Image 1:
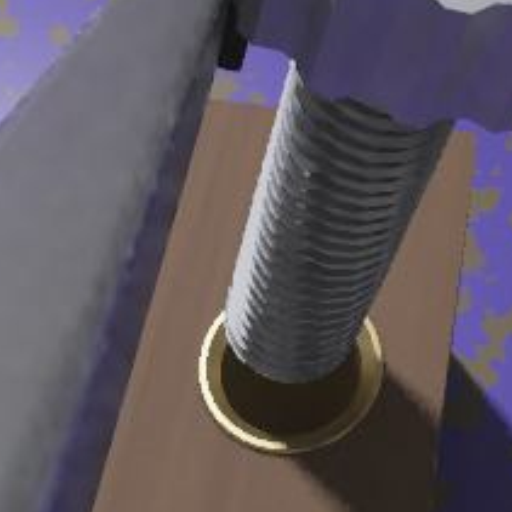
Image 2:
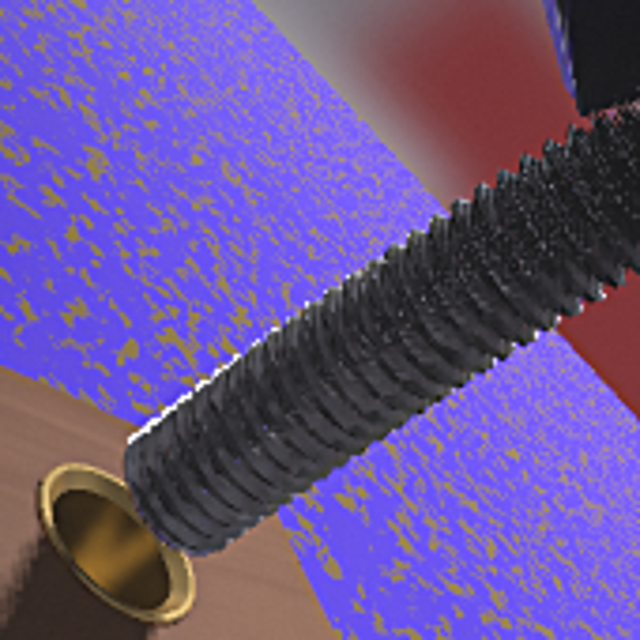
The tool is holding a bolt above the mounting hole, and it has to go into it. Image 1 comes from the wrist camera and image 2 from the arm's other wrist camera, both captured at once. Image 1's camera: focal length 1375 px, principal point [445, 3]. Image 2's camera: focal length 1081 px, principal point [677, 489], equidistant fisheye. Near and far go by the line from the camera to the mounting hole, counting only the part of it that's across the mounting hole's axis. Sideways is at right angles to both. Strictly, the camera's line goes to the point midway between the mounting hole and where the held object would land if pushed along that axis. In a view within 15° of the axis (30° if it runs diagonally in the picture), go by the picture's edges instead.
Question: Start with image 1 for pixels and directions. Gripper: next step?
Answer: Tilt the bolt's top 11 deg left and 3 deg farther from the camera, pivoting on its tip. Shift the bolt 1.5 mm closer to the camera. Then guide it straight in.
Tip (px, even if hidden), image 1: [291, 321]
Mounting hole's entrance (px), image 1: [290, 361]
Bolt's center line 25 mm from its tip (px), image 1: [320, 238]
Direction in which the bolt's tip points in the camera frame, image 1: [-0.24, 0.61, 0.76]
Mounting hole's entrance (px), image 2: [121, 539]
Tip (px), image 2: [172, 496]
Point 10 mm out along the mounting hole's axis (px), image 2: [164, 493]
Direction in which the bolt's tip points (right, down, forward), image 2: [-0.85, 0.49, 0.20]
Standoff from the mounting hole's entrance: 10.0 mm
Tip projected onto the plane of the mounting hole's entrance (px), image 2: [129, 542]
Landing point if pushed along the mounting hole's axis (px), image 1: [293, 352]
